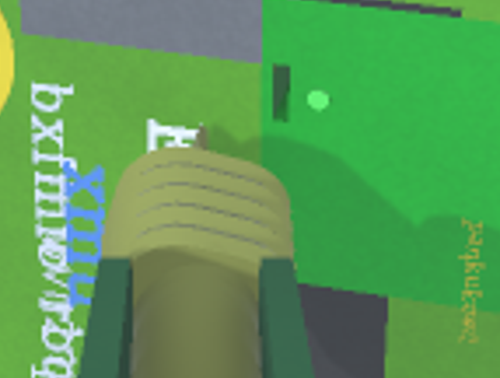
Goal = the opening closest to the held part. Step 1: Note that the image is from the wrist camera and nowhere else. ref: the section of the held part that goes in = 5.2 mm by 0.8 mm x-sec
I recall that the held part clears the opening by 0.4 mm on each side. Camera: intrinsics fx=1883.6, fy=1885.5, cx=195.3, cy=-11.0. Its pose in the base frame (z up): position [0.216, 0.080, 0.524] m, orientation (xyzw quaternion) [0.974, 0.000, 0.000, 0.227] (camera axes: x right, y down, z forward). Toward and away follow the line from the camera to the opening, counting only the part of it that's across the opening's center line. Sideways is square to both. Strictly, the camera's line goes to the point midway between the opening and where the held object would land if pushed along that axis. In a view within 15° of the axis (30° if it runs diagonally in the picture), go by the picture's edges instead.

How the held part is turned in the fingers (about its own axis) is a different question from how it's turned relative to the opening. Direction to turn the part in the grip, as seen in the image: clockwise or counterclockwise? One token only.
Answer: counterclockwise
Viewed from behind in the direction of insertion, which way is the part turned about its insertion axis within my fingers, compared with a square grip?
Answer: Clockwise
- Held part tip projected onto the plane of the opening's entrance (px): x=202, y=135
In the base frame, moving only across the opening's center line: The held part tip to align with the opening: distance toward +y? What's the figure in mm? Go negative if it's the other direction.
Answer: 5.7
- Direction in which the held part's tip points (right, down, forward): [0.00, -0.45, 0.89]
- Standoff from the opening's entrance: 2.5 mm
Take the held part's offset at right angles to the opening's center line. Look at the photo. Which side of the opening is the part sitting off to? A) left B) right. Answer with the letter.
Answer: A
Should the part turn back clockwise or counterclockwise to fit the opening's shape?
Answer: counterclockwise
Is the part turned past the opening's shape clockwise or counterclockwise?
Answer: clockwise
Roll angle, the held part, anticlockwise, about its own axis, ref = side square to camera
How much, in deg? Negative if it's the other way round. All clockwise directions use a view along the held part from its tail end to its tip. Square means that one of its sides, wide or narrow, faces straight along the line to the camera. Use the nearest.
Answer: -16
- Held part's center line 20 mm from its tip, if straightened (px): x=134, y=266
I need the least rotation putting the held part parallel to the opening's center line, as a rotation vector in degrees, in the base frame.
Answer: [0, -15, 0]
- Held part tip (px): x=195, y=148
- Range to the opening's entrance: 17.5 cm
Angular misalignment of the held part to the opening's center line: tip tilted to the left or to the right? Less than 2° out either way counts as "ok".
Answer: Left
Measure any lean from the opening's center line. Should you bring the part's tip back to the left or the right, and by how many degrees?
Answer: The right, 14°
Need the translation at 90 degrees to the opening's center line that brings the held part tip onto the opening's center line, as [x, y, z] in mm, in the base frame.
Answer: [7.2, 5.7, 1.9]
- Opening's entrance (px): x=281, y=93
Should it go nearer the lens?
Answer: Yes
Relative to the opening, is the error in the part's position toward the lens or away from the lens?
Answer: Away from the lens
